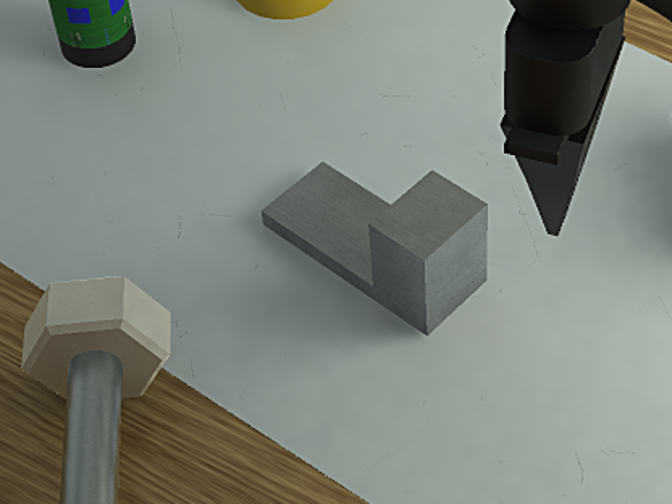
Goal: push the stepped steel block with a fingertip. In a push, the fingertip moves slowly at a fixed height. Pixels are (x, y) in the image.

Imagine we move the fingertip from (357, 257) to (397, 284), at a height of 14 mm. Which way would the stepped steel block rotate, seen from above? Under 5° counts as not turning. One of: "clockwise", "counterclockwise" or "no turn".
counterclockwise

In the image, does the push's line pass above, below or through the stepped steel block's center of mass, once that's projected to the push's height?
Below it

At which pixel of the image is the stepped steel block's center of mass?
(404, 245)

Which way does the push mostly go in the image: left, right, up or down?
right
